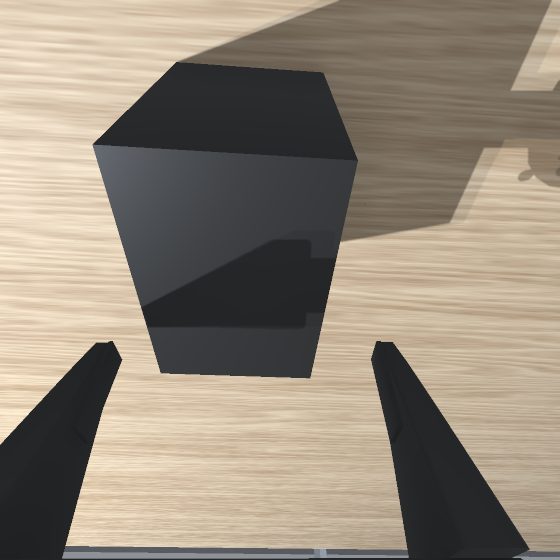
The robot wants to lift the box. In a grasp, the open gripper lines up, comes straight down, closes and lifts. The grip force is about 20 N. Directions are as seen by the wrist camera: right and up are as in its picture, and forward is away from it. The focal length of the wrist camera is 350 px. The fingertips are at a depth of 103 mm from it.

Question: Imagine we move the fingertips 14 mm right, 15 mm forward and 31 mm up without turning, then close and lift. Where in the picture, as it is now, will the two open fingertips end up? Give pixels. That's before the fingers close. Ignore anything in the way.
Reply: (179, 250) and (401, 250)

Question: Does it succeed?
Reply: No

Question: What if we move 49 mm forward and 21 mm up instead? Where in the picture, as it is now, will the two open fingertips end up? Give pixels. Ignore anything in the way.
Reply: (170, 279) and (343, 279)

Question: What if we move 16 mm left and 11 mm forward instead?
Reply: (84, 343) and (314, 342)

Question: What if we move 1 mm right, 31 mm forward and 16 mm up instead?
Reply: (158, 292) and (354, 292)
